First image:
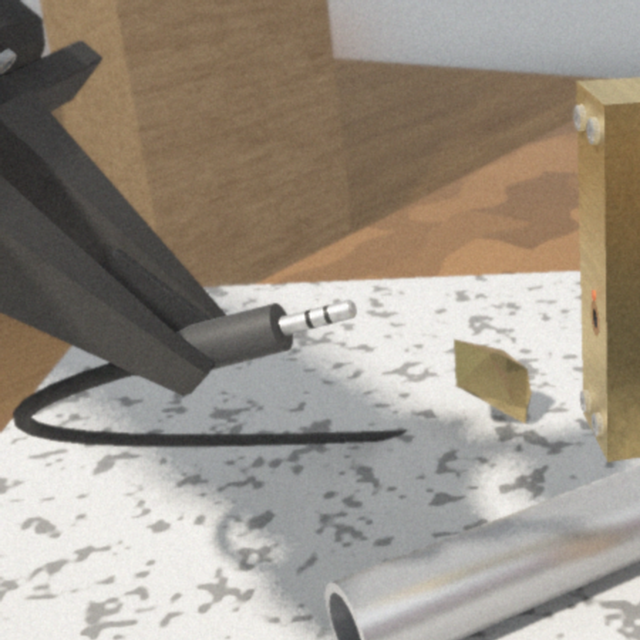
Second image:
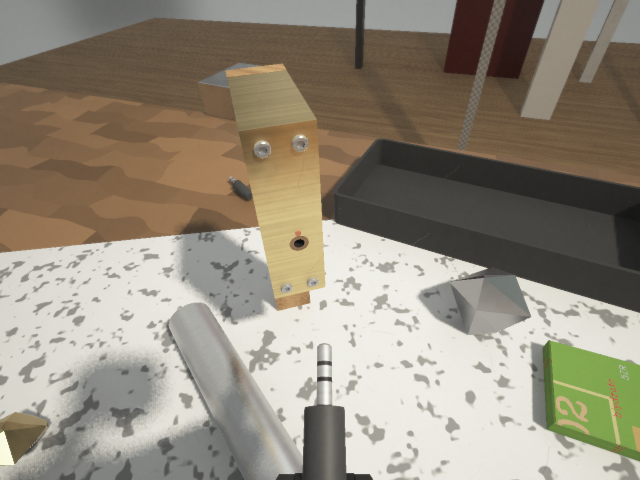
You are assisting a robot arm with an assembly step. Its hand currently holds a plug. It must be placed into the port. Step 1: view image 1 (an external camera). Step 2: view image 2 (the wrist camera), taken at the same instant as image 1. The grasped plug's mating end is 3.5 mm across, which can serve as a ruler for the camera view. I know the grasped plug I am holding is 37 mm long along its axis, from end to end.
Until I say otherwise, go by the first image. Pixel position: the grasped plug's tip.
[354, 308]
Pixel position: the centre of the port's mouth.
[595, 318]
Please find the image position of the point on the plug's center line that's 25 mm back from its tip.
[225, 341]
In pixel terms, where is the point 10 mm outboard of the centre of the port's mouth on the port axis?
[542, 324]
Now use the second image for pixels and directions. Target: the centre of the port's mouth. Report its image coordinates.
[299, 243]
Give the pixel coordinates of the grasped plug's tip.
[324, 344]
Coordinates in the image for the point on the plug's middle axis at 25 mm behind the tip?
[324, 466]
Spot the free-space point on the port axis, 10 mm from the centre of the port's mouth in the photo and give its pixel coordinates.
[305, 263]
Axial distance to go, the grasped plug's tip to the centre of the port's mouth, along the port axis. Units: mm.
43 mm
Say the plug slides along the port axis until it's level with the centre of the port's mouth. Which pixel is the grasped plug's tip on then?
[289, 231]
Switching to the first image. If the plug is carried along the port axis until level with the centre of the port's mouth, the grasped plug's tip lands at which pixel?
[591, 284]
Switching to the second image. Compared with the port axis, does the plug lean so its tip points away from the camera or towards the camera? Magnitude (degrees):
Towards, 13.6°
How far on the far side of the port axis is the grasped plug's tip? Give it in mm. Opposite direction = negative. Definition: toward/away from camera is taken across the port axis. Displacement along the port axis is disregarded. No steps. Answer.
-6
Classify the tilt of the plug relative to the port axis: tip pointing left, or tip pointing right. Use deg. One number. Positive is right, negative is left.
17.2
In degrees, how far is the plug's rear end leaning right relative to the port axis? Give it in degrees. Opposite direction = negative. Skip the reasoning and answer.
-17.2
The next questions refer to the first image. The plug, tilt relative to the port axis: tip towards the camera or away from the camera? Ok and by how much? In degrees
Towards, 20.3°
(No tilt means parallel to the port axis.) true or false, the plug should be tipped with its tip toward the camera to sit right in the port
false
